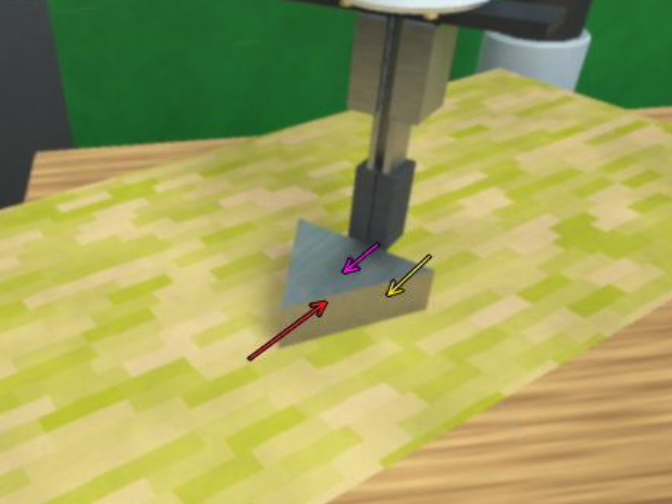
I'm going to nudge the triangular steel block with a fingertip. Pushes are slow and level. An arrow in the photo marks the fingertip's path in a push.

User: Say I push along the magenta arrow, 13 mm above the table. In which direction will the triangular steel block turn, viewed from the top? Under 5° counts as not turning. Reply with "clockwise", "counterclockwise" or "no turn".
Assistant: no turn
